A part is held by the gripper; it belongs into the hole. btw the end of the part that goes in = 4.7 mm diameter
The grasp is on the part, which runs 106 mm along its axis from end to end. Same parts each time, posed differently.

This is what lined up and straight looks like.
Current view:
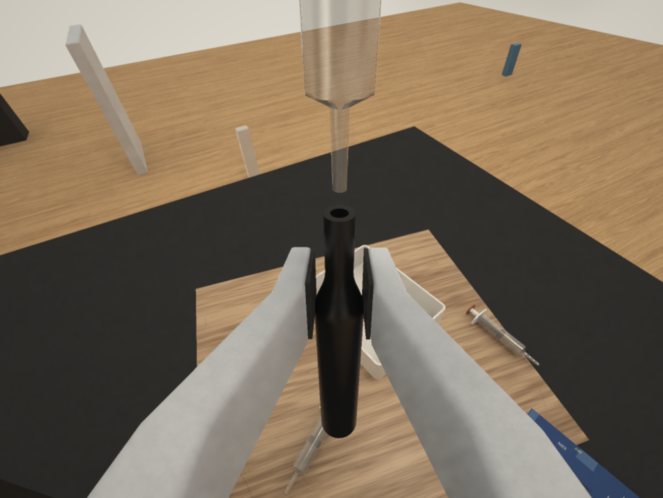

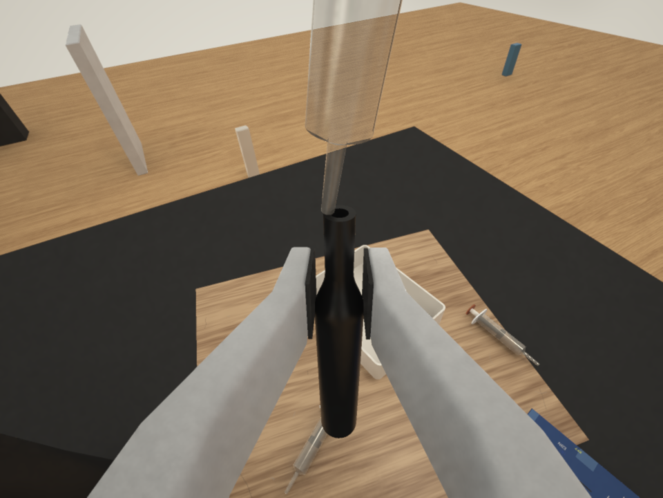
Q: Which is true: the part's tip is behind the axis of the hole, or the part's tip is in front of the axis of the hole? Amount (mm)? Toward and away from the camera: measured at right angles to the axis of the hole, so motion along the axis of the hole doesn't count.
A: 0.5 mm behind
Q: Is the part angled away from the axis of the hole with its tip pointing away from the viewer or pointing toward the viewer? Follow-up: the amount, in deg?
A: 7° away
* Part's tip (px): (327, 210)

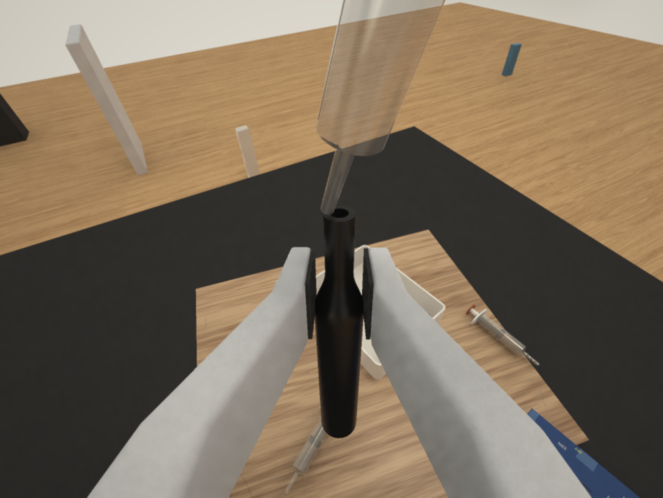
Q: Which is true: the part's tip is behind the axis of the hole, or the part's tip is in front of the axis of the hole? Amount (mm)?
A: 0.8 mm in front
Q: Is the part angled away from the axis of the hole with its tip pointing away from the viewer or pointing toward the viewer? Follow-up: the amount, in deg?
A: 14° away
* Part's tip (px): (327, 209)

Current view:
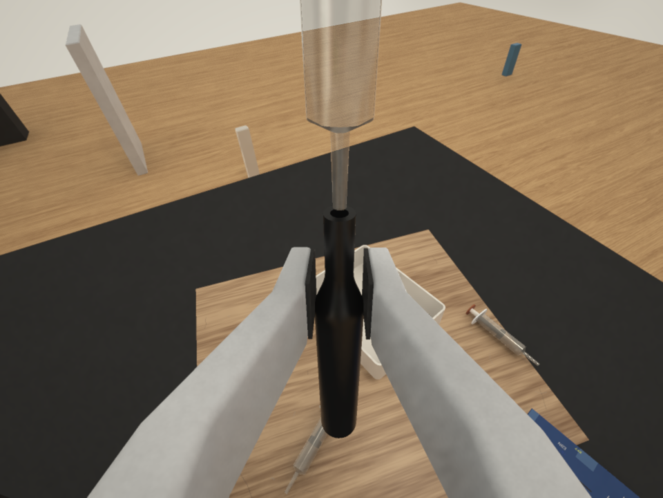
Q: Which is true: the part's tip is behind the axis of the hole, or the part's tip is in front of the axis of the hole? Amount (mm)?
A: 0.0 mm
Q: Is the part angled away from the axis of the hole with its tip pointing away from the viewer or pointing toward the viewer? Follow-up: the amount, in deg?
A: 0°
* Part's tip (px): (339, 206)

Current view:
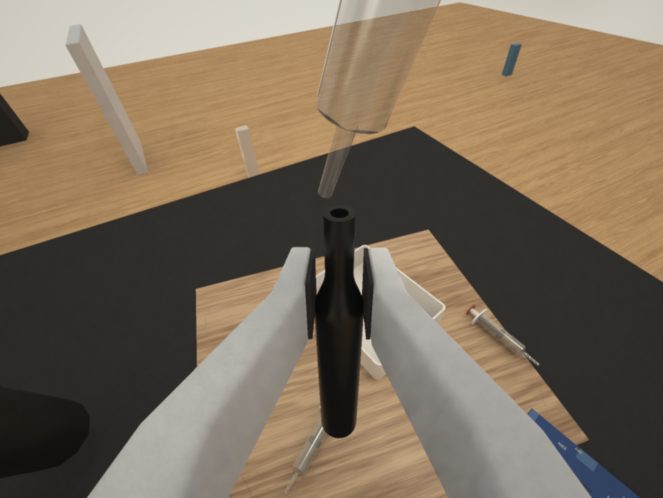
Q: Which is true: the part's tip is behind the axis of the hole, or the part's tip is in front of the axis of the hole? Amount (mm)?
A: 0.4 mm in front
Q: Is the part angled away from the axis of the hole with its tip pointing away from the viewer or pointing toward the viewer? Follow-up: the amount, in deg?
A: 15° away
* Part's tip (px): (324, 193)

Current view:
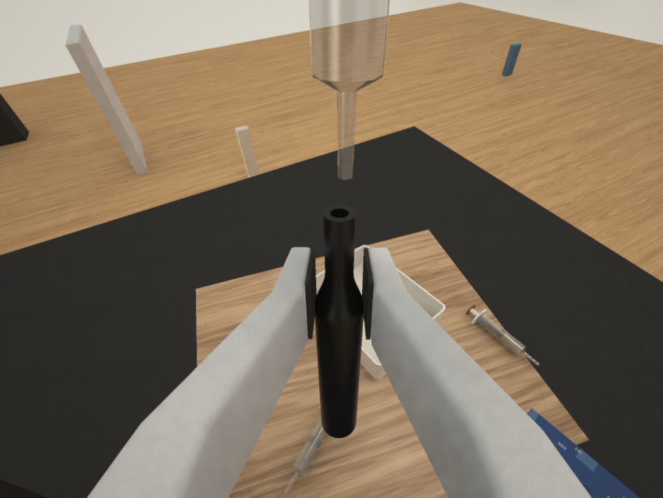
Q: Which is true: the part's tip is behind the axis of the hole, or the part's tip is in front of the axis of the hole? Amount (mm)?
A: 0.9 mm behind
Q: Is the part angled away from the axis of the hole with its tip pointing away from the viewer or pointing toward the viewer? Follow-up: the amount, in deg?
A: 1° toward
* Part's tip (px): (345, 176)
